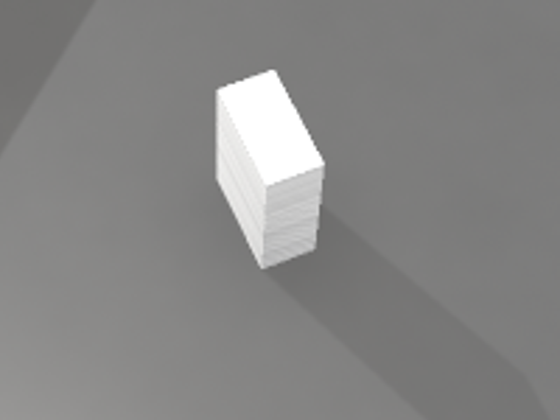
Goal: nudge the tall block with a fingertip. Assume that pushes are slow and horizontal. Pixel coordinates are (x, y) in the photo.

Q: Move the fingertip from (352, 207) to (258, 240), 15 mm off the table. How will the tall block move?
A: It slides, and turns clockwise by about 50° (seen from above).
